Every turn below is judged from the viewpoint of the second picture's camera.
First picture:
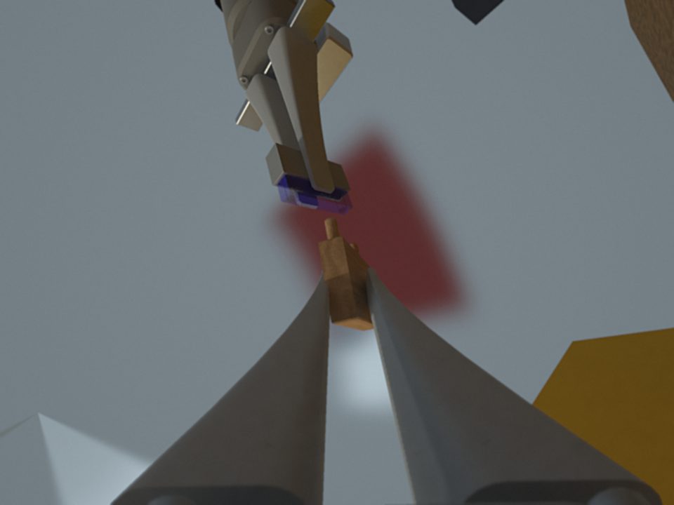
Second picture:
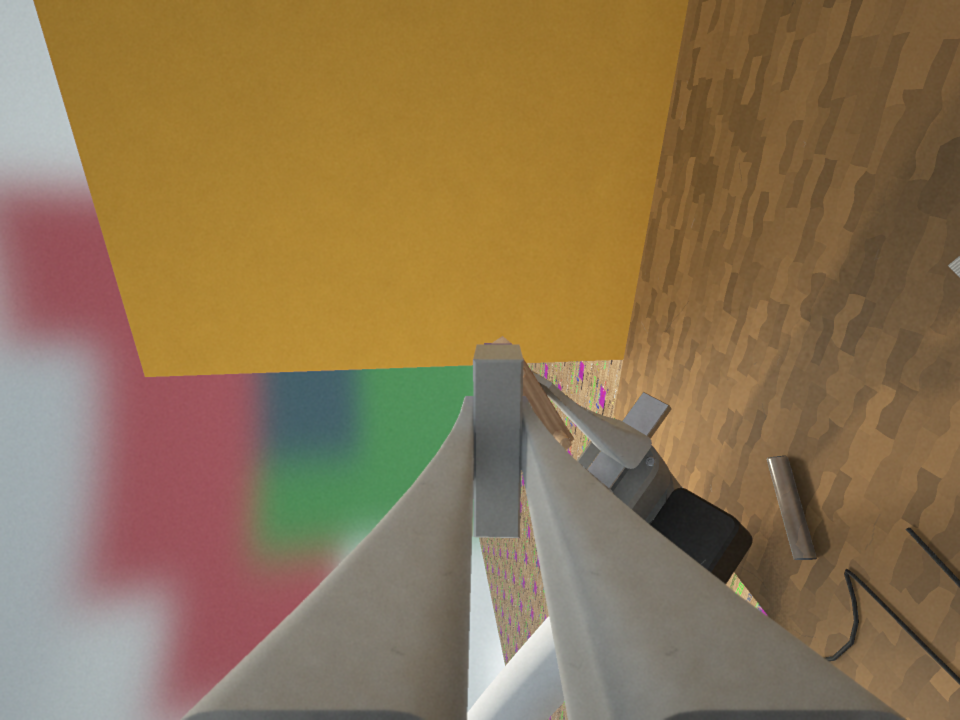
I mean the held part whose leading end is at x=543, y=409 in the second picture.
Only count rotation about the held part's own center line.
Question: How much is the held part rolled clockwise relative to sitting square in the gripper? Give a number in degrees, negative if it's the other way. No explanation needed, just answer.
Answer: 18

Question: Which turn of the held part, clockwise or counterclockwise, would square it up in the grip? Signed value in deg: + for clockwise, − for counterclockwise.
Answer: -18
